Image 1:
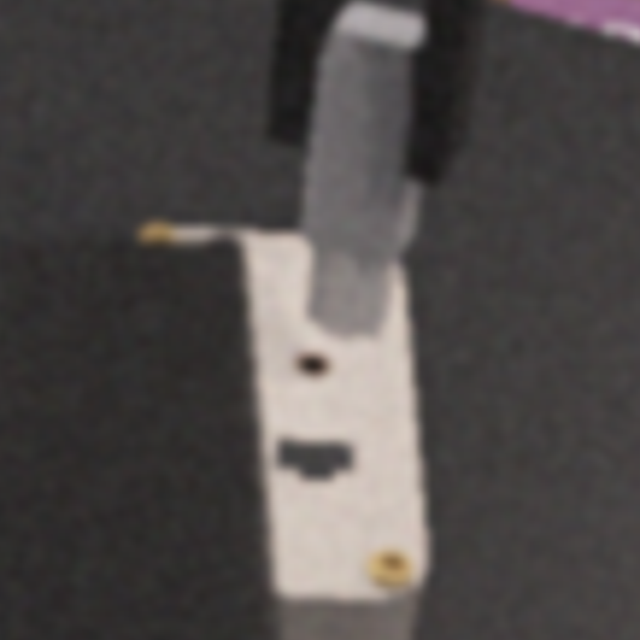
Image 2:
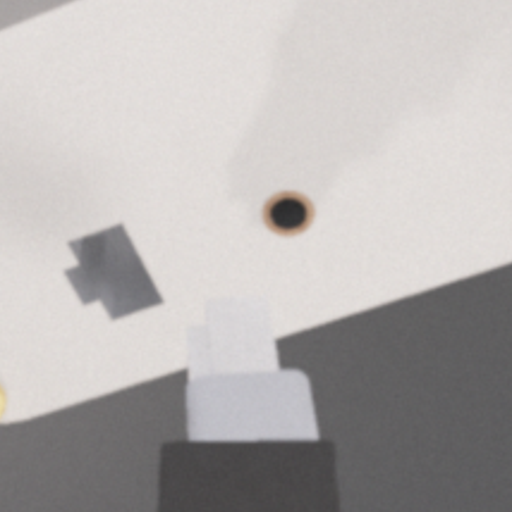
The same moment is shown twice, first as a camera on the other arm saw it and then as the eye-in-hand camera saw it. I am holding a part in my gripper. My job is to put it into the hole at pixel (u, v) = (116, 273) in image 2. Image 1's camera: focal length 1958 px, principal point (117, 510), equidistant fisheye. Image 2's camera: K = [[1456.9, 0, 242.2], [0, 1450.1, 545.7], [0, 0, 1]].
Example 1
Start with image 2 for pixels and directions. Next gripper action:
Swing the part's tail end 3.8 degrees left, pivoting on its leading end. Roll it 21.1 degrees counterclockwise, as seen from its tail end. Shift the part 14 mm left and 3 mm to the far side. Then guide it straight in.
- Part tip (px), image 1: (347, 320)
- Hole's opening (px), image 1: (315, 455)
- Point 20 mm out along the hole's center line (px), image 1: (329, 354)
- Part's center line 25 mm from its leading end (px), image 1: (365, 180)
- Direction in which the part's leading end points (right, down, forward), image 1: [-0.04, 0.76, 0.64]
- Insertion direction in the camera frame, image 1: [-0.03, 0.72, 0.70]
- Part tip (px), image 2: (237, 340)
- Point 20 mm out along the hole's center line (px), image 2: (106, 379)
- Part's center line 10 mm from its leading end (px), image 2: (244, 396)
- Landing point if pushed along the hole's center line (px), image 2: (236, 259)
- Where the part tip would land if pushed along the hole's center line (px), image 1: (336, 398)
